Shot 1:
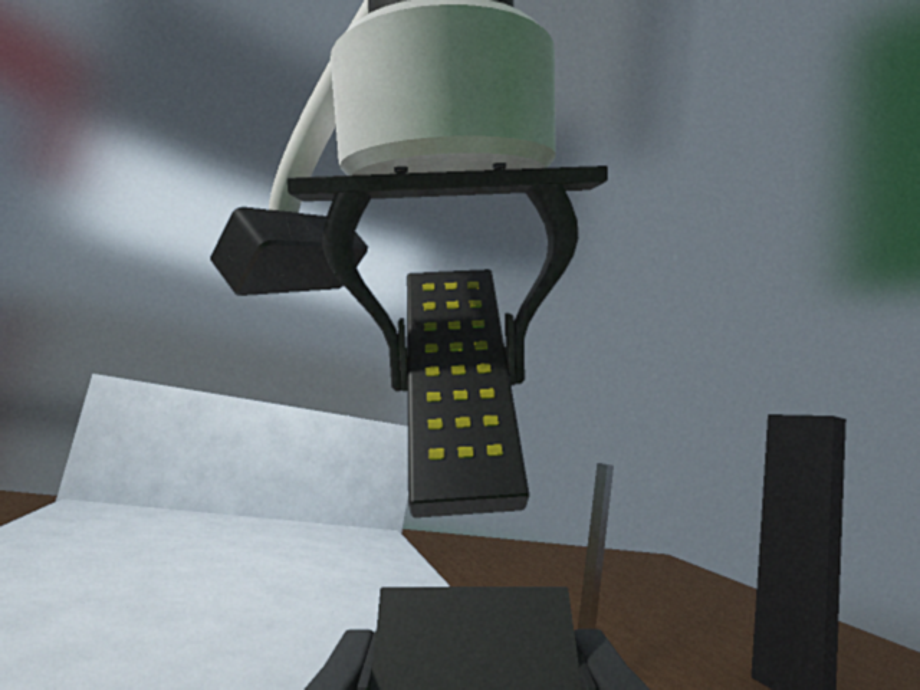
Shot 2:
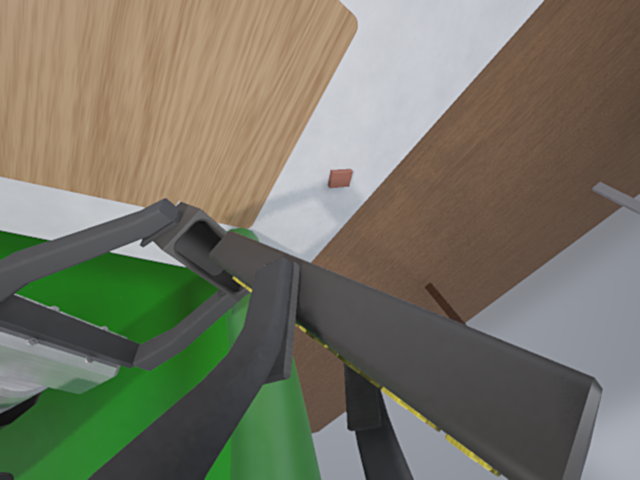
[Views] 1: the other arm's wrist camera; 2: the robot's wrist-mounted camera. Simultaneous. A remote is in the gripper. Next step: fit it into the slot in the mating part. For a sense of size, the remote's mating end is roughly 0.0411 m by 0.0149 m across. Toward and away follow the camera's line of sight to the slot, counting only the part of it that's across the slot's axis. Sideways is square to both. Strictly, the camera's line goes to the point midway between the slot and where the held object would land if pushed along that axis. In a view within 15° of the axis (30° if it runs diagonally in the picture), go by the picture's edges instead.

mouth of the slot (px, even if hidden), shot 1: (472, 597)
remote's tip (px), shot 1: (469, 507)
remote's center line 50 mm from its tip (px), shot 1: (458, 387)
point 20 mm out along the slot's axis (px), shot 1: (471, 530)
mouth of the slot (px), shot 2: (221, 259)
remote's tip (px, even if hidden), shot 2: (251, 269)
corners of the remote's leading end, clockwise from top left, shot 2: (230, 231), (286, 279), (270, 301), (209, 255)
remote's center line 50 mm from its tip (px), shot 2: (318, 309)
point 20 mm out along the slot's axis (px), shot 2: (238, 270)
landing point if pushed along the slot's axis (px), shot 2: (225, 253)
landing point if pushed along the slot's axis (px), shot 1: (470, 600)
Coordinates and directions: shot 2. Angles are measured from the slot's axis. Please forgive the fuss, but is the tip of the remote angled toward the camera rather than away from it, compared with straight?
No
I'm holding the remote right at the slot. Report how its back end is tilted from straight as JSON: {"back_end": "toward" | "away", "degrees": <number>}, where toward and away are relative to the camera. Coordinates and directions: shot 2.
{"back_end": "toward", "degrees": 4}
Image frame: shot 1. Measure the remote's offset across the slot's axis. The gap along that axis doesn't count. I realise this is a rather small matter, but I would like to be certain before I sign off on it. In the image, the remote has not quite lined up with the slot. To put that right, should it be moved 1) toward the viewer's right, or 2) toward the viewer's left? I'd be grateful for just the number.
1
